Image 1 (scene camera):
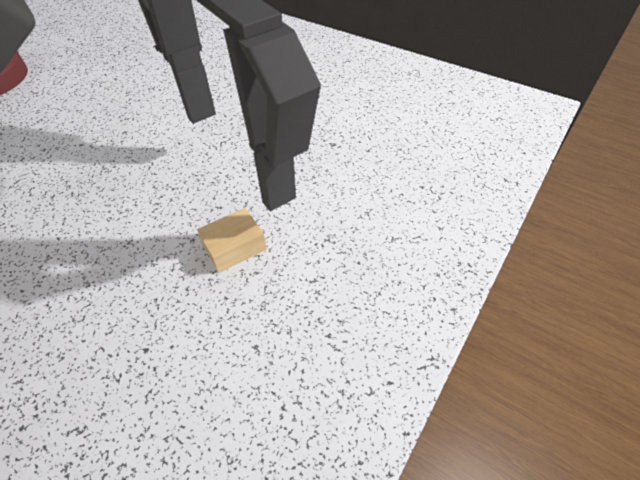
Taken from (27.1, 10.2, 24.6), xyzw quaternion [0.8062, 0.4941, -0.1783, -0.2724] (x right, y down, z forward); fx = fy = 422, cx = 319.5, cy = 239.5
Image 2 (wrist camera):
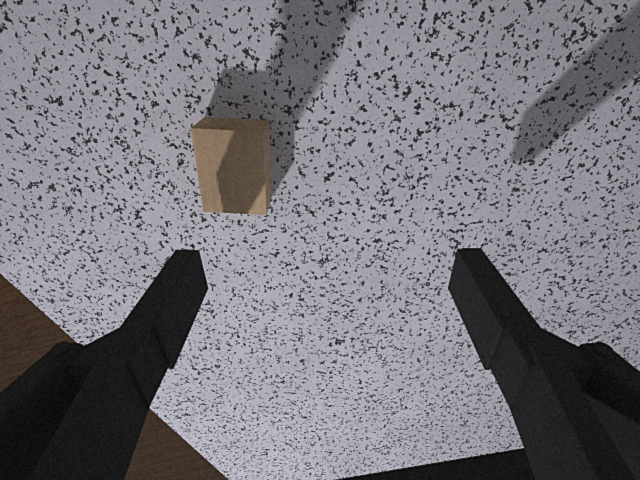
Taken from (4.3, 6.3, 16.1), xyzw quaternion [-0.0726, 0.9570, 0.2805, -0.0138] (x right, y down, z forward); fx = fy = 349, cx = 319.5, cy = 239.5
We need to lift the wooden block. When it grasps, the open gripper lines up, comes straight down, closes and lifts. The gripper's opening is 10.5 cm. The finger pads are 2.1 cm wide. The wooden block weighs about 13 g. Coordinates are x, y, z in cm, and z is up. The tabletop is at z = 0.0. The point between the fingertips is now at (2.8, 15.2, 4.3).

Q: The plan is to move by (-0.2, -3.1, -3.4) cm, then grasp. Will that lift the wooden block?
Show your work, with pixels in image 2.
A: Open fingertips: (227, 173) and (455, 171)
Their height above the table: 0.8 cm
Way in: a finger hits the wooden block at (222, 202).
Answer: No.

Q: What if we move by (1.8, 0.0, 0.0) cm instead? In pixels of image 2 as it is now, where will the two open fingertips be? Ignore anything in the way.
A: (162, 264) and (411, 263)

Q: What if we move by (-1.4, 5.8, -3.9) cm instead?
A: (248, 308) and (421, 308)

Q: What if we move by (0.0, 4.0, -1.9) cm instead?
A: (216, 306) and (415, 306)

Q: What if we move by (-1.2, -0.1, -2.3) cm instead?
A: (242, 241) and (461, 240)
